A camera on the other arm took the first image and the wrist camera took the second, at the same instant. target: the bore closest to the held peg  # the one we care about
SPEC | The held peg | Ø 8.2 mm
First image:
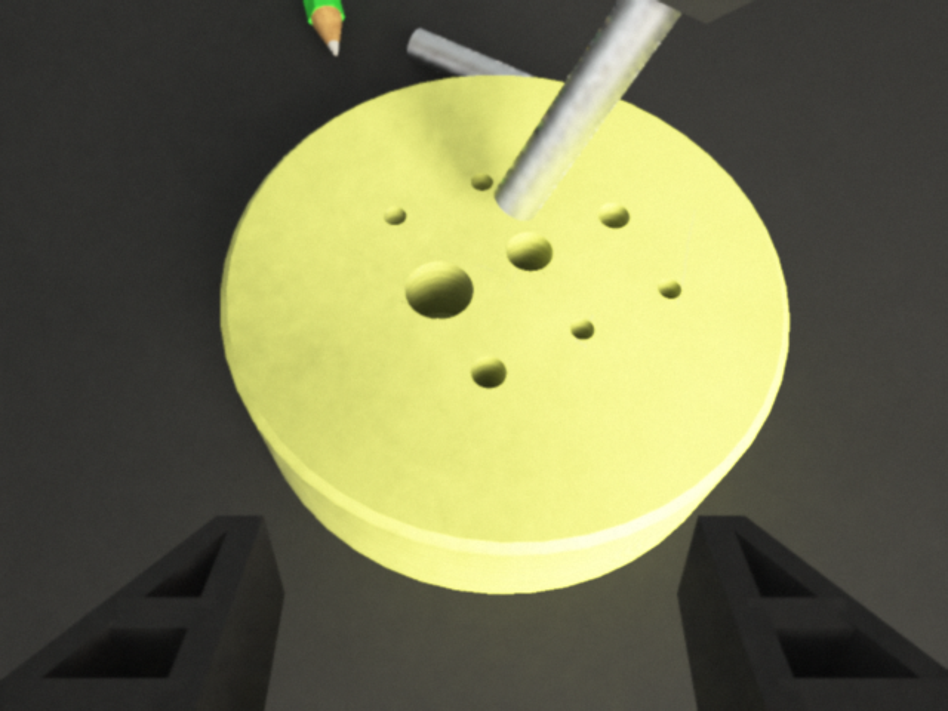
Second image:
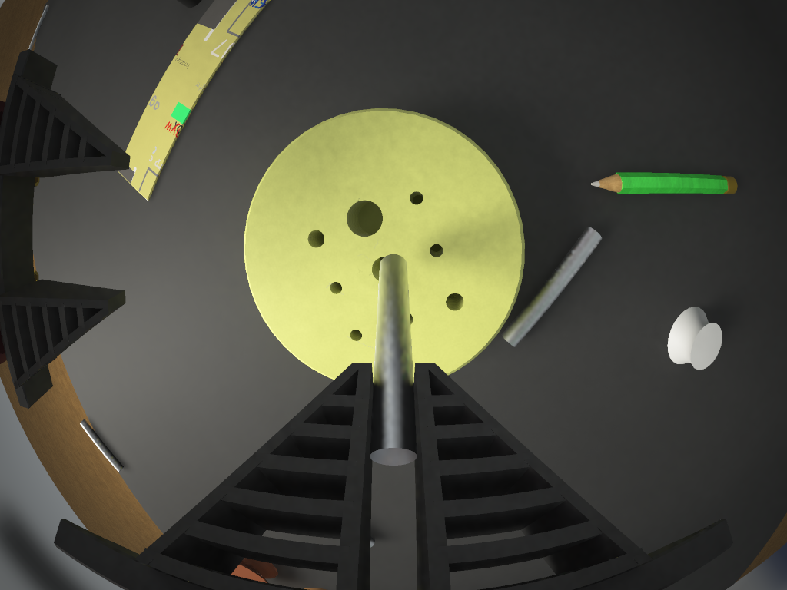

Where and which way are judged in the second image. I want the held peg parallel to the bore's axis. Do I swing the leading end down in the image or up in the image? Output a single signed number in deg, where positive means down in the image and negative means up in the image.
26

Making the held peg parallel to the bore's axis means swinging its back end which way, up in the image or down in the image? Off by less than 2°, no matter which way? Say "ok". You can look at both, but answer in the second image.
up

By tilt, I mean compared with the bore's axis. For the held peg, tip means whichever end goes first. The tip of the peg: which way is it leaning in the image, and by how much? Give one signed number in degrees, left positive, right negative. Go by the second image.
6°

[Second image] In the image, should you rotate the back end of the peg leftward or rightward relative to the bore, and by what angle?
Leftward, 6°

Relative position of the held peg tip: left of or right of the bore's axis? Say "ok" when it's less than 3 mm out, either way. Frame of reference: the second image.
right

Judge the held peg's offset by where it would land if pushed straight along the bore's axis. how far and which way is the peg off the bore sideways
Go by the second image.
4.0 mm right

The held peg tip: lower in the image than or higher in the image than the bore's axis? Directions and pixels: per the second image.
higher
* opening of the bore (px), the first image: (529, 251)
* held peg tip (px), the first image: (515, 202)
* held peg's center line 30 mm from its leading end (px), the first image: (613, 59)
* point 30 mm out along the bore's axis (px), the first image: (547, 129)
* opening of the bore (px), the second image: (384, 269)
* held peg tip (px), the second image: (393, 265)
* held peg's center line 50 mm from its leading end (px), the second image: (393, 414)
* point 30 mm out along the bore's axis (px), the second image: (366, 289)
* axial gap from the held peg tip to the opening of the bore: 9.0 mm
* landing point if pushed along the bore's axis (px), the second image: (396, 261)
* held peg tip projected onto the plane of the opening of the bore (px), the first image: (511, 235)

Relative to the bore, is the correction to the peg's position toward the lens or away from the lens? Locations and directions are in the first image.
Toward the lens

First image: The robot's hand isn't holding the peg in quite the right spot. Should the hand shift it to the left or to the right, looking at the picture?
It should shift it to the right.

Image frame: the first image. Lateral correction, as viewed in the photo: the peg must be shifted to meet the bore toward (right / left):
Right
